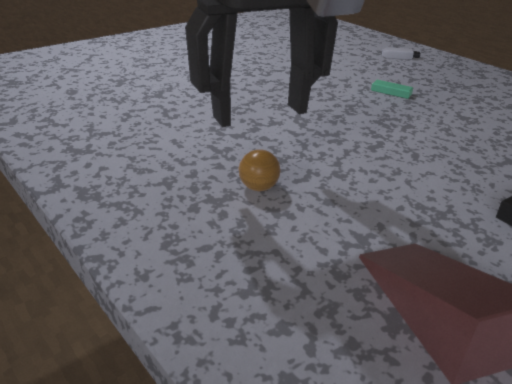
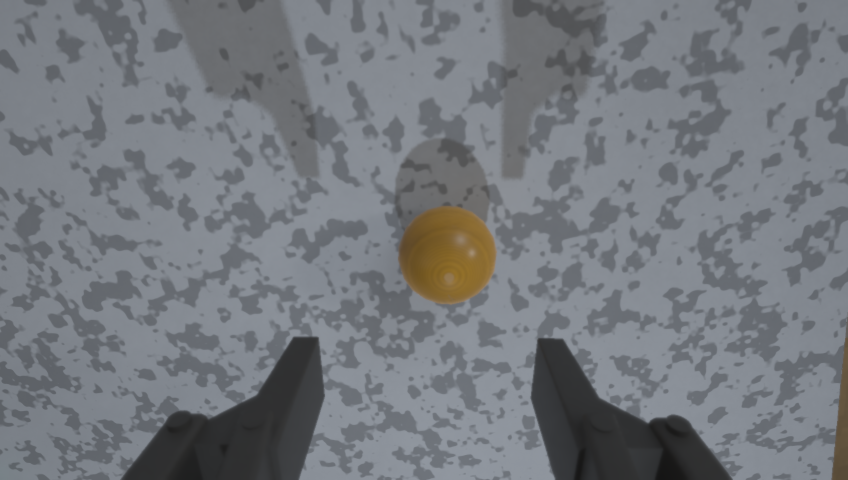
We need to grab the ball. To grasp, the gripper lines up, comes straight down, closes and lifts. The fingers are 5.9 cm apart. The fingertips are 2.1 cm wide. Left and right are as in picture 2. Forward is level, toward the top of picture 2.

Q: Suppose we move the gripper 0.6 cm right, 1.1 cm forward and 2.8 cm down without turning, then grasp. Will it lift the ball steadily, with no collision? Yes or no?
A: No

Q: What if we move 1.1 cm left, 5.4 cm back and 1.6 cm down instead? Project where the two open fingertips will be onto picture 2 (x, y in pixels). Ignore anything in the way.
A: (314, 461) and (479, 463)

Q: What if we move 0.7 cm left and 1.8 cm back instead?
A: (303, 418) and (503, 420)

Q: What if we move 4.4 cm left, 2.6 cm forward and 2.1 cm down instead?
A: (184, 252) and (380, 253)

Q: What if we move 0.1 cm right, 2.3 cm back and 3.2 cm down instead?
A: (349, 363) and (512, 364)

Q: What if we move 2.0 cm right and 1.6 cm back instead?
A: (395, 413) and (598, 414)

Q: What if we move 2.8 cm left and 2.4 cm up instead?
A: (178, 433) and (434, 436)

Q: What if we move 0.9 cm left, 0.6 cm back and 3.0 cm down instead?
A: (315, 325) and (485, 327)
